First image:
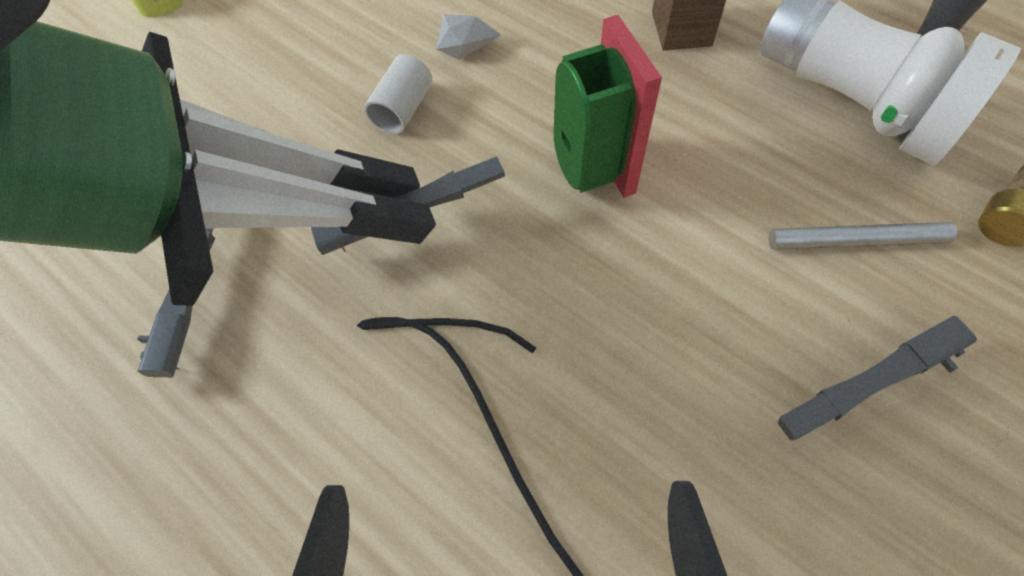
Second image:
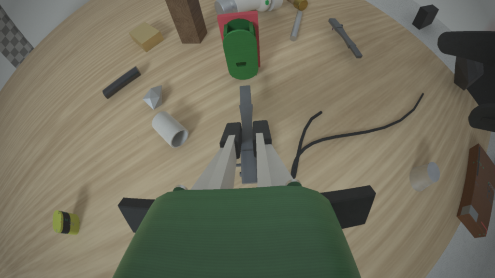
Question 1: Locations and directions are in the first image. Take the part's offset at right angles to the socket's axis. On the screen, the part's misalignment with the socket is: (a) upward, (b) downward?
(b) downward
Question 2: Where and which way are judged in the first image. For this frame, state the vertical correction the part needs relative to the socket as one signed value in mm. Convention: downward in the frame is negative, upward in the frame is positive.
+1.4 mm
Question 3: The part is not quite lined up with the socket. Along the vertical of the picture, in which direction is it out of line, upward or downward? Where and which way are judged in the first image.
Downward
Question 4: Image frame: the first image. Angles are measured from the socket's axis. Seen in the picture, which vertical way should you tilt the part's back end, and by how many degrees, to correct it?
Up, 4°
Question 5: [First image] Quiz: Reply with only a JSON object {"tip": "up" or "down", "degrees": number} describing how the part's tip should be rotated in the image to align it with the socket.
{"tip": "down", "degrees": 4}
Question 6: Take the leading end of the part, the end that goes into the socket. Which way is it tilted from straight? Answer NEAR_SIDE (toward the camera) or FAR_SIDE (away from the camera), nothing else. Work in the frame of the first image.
NEAR_SIDE
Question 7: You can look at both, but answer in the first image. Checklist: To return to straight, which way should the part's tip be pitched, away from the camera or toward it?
The tip should be pitched 5° away from the camera.
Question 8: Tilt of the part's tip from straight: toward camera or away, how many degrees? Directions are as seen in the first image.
Toward, 5°
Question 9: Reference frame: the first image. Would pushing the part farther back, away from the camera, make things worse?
No
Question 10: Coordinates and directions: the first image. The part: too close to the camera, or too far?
Too close
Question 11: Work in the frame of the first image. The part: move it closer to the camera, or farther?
Farther
